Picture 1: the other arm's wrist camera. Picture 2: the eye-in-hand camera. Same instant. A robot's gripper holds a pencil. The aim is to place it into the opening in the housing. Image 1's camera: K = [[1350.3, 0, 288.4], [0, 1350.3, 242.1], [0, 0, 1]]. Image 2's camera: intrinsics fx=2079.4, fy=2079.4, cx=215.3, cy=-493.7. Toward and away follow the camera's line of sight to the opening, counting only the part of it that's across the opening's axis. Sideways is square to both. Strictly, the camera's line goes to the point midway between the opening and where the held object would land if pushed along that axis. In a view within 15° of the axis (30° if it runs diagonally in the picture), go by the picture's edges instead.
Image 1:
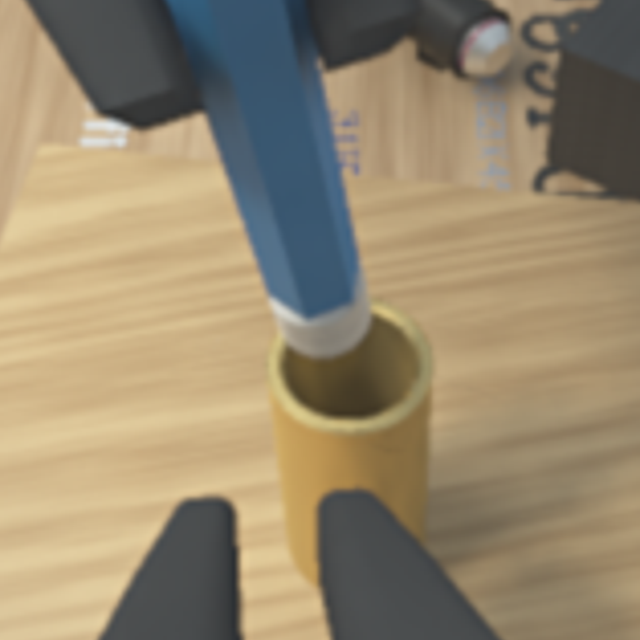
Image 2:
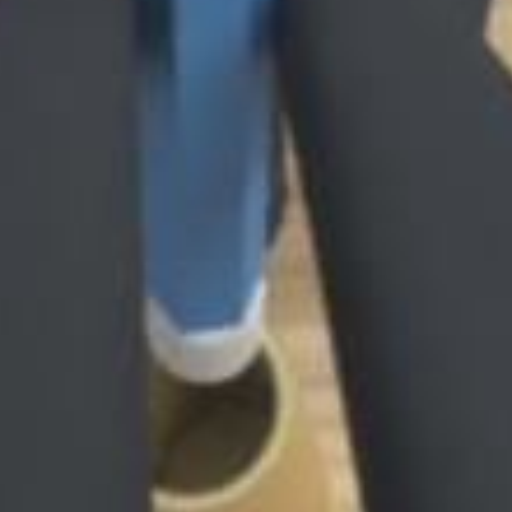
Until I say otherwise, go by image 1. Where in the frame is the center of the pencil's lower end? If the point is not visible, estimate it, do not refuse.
[325, 317]
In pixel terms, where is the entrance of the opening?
[349, 360]
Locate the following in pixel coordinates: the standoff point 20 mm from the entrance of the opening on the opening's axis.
[345, 245]
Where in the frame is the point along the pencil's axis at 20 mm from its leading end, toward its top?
[298, 221]
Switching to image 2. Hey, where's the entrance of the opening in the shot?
[190, 398]
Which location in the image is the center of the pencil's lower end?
[205, 329]
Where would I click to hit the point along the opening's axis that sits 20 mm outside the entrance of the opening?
[157, 338]
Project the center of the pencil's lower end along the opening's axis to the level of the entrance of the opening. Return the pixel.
[222, 366]
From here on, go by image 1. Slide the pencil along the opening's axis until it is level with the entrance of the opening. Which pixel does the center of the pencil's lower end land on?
[329, 384]
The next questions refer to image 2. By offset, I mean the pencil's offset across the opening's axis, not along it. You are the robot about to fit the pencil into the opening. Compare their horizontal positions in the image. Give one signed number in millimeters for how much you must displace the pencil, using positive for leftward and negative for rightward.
+4 mm
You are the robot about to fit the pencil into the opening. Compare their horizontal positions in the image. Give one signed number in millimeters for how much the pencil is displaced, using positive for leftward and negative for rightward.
-4 mm
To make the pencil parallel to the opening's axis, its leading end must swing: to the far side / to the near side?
Far side
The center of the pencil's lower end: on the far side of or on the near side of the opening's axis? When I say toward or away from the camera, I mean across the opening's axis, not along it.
Far side
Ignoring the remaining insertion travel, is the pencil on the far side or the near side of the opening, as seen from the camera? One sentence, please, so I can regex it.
It is on the far side.
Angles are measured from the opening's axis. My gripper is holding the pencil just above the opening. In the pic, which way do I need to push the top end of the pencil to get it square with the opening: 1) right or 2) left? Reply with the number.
2
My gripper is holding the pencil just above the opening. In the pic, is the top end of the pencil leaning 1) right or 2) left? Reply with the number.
1
